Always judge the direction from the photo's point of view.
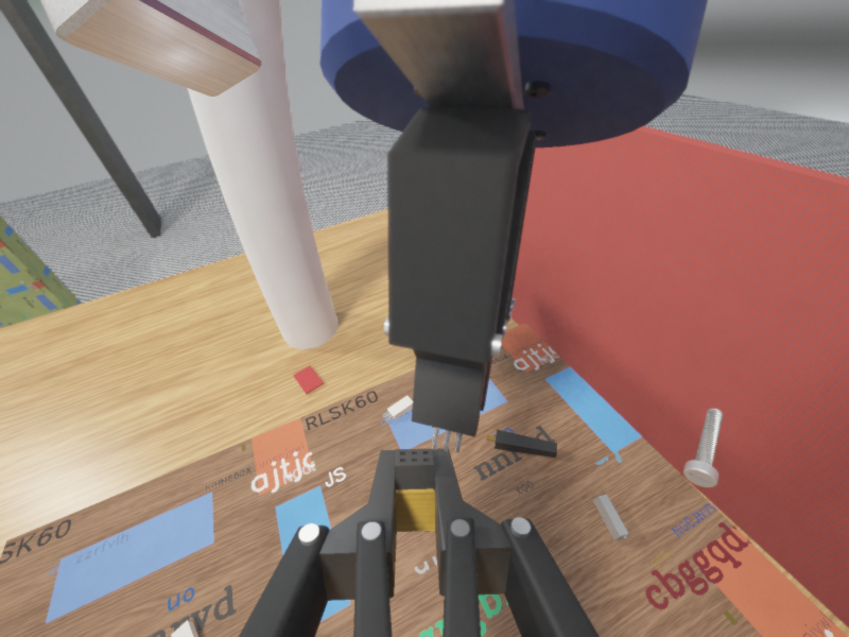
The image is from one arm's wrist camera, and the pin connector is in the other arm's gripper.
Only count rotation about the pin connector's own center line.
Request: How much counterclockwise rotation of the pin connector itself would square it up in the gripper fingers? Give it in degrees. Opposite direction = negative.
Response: -17
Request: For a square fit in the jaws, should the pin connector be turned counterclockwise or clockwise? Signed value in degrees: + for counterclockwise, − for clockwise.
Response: -17
